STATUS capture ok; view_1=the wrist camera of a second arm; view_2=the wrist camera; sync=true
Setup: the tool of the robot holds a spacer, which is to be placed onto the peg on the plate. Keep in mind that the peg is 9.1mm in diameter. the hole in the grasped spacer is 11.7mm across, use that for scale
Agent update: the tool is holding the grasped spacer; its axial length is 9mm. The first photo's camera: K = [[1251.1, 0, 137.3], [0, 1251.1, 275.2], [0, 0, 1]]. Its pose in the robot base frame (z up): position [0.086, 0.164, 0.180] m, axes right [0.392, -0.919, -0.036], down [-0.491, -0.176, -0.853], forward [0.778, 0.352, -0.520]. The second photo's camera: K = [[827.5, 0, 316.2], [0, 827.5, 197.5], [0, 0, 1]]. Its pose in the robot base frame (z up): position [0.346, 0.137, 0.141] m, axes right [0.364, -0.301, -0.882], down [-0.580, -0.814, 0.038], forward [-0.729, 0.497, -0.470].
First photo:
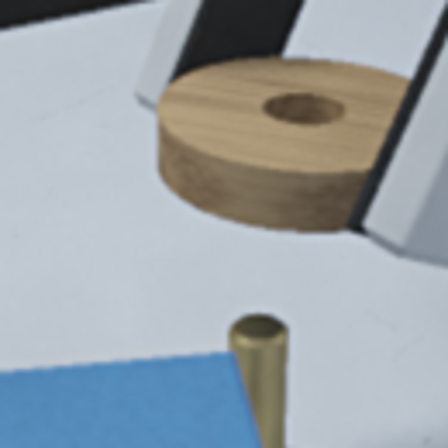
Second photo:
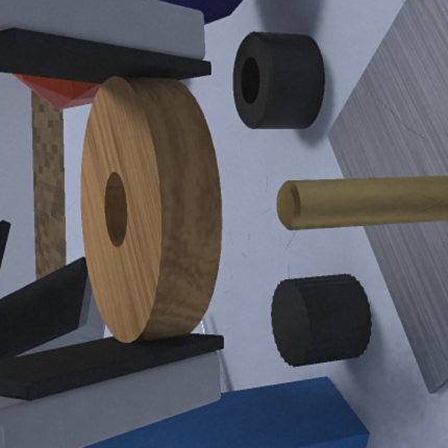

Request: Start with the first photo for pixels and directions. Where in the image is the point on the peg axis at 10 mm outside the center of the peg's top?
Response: (260, 268)
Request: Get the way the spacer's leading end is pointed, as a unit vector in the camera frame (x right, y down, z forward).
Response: [0.00, 0.86, 0.50]
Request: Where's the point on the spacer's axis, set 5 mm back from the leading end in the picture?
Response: (302, 134)
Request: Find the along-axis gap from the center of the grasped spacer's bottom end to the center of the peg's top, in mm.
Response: 24
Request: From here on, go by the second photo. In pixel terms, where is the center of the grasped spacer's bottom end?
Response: (170, 207)
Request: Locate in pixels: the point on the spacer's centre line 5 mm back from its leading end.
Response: (140, 208)
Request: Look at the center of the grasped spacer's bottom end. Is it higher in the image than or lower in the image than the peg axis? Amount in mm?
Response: 1 mm higher
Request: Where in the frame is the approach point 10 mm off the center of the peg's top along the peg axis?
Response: (233, 208)
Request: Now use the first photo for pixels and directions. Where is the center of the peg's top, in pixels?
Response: (259, 326)
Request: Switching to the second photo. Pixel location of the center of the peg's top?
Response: (285, 205)
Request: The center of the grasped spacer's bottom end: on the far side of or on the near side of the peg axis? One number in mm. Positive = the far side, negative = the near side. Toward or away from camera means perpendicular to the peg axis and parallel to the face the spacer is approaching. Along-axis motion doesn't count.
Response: -7
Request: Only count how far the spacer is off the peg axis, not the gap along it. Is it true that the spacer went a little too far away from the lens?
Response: No
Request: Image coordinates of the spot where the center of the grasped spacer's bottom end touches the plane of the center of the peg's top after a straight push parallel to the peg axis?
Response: (303, 201)
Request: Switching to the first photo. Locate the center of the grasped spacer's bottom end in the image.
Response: (300, 167)
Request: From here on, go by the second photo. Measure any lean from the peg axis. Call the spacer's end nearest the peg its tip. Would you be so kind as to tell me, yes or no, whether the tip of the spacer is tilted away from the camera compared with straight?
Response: Yes
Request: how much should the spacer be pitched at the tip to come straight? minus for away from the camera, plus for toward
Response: +2°
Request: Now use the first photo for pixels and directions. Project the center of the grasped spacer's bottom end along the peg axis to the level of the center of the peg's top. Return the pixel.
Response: (295, 308)
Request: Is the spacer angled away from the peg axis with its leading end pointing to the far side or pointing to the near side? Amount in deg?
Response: 1° to the near side
